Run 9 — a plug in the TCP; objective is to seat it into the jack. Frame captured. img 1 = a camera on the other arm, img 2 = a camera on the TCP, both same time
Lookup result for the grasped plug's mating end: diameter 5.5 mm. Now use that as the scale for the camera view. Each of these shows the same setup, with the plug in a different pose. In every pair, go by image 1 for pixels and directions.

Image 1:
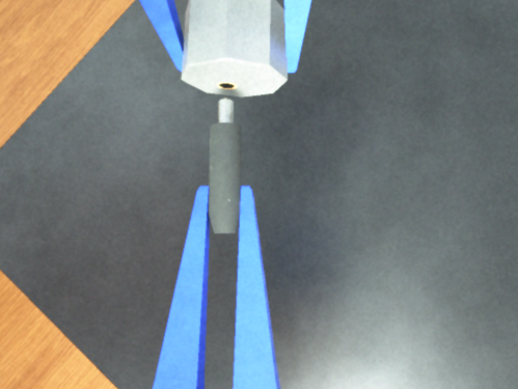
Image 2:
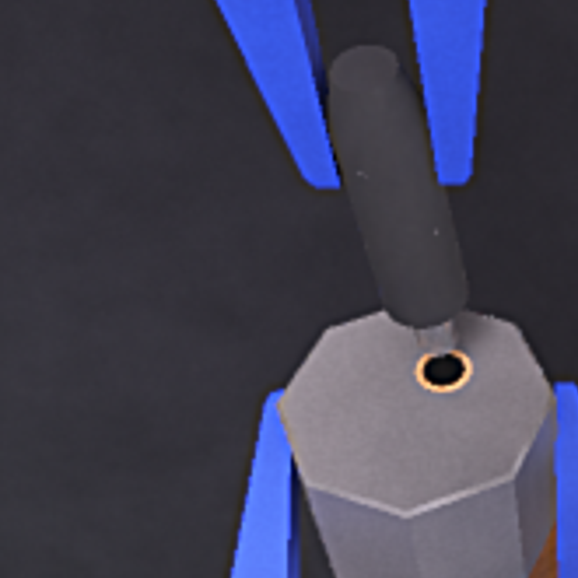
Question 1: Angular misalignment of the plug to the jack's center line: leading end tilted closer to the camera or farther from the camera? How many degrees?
farther, 5°

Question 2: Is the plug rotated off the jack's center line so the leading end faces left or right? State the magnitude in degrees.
left, 2°

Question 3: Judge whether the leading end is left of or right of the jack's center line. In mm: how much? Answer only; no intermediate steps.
0.0 mm
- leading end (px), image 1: (226, 100)
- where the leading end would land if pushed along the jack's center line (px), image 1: (226, 85)

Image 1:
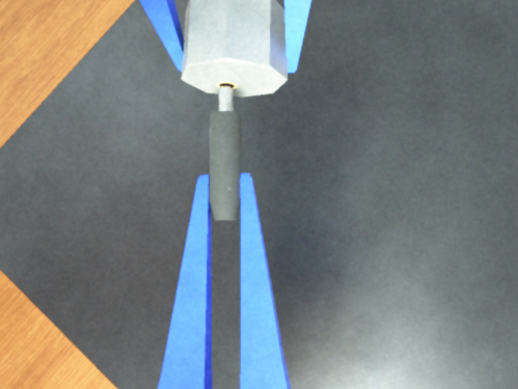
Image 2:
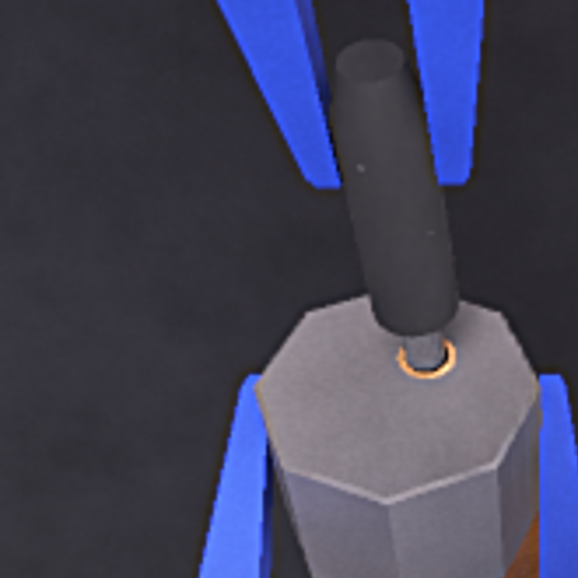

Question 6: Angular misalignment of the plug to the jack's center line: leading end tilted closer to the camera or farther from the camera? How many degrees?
farther, 1°

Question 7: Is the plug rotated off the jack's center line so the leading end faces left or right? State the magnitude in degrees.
left, 2°

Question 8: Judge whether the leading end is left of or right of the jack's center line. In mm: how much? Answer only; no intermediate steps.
left, 0.3 mm
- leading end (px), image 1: (225, 87)
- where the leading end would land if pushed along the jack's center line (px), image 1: (225, 84)
